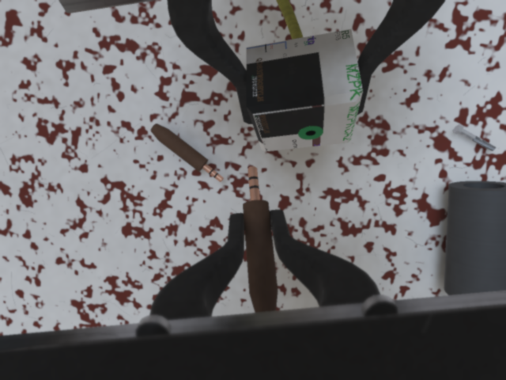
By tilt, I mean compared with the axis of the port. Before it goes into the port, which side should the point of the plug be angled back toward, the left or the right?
It should be angled back toward the right.
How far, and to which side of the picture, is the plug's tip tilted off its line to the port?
4° to the left
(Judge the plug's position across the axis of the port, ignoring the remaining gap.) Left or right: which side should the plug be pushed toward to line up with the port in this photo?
right
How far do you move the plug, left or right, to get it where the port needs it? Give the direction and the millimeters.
22 mm right
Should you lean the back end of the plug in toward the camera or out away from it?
toward
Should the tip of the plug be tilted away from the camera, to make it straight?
Yes
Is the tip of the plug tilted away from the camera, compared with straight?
No
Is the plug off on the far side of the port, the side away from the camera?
Yes
